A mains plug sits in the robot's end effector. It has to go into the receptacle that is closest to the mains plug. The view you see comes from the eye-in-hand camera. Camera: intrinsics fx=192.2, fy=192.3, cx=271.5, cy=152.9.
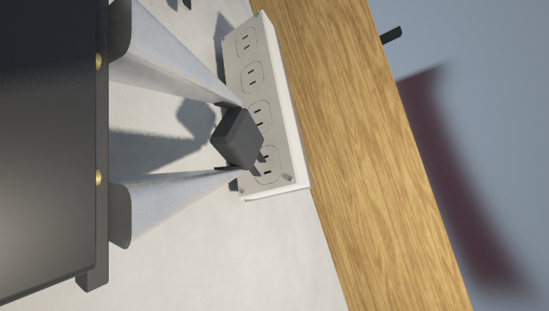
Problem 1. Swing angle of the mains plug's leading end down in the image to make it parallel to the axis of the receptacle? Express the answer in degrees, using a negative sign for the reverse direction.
-27
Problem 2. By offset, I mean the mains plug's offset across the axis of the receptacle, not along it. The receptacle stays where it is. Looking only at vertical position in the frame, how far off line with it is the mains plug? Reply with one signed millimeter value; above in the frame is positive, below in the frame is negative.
-4 mm
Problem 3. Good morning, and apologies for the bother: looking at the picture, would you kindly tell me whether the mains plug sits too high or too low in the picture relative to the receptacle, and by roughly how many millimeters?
Too low, by 4 mm
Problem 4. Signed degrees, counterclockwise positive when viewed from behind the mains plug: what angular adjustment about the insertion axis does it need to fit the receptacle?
+17
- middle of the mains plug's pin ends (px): x=260, y=168
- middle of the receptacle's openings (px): x=266, y=164
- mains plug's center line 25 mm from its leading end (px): x=245, y=148
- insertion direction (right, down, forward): [0.49, 0.18, 0.85]
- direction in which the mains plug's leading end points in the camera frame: [0.35, 0.61, 0.71]
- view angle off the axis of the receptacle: 32 deg
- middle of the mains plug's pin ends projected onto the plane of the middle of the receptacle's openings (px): x=263, y=169
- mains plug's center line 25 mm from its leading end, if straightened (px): x=240, y=164
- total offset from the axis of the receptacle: 4 mm
